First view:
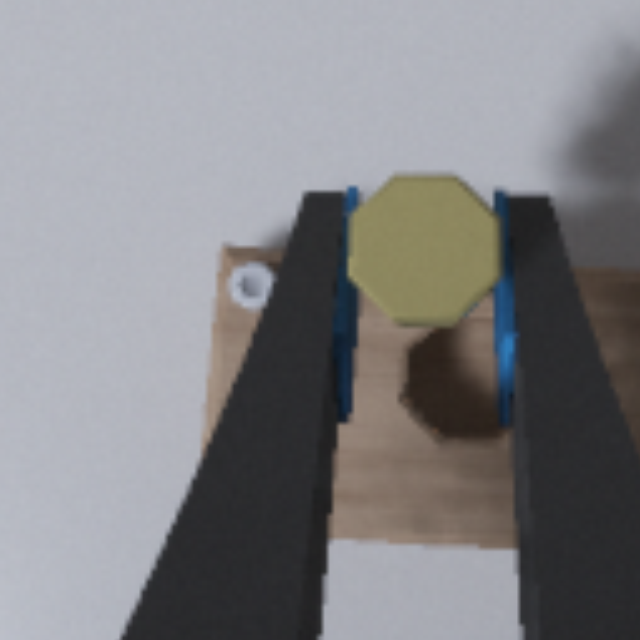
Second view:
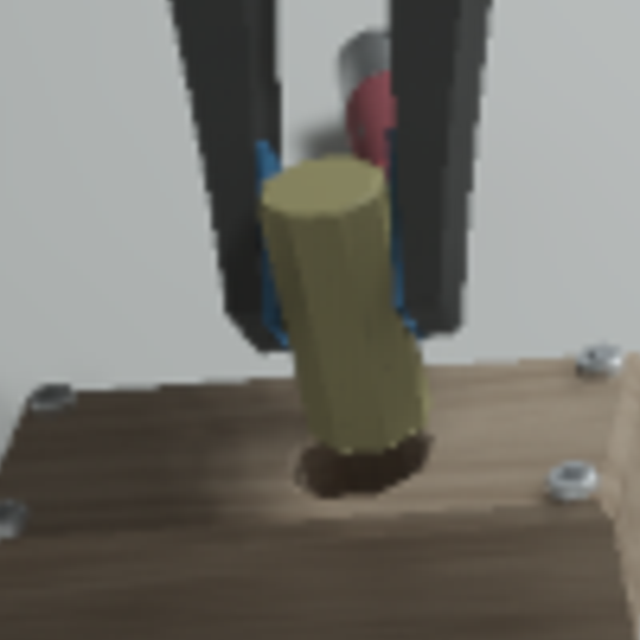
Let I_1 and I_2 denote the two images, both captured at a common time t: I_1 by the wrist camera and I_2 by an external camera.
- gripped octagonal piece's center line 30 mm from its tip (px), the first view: [425, 250]
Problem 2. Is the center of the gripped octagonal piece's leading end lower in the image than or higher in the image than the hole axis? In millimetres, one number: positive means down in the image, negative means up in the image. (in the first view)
-14.2
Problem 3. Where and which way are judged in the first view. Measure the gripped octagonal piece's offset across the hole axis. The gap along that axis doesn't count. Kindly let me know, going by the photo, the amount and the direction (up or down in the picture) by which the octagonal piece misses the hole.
Up, 14.2 mm
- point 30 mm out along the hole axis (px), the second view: [314, 257]
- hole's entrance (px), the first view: [472, 379]
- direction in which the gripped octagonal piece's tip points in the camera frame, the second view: [0.11, 0.83, 0.55]
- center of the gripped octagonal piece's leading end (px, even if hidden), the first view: [427, 270]
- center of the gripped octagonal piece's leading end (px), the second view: [372, 422]
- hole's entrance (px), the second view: [358, 457]
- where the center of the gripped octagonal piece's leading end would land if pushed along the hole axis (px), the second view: [392, 512]
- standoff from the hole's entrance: 13.6 mm
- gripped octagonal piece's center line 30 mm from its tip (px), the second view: [326, 214]
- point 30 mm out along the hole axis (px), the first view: [479, 384]
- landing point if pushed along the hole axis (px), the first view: [428, 276]
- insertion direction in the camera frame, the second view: [0.11, 0.83, 0.55]
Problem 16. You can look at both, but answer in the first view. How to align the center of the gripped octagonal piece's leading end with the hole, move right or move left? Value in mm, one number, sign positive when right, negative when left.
5.8
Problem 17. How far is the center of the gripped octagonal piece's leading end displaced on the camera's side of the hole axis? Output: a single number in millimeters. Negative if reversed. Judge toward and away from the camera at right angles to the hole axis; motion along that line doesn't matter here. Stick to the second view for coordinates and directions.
15.1
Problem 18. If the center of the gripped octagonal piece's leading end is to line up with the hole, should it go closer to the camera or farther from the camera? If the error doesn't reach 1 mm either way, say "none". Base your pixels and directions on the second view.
farther
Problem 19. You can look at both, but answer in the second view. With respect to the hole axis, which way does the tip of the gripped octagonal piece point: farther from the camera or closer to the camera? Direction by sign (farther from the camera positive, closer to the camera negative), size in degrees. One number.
0
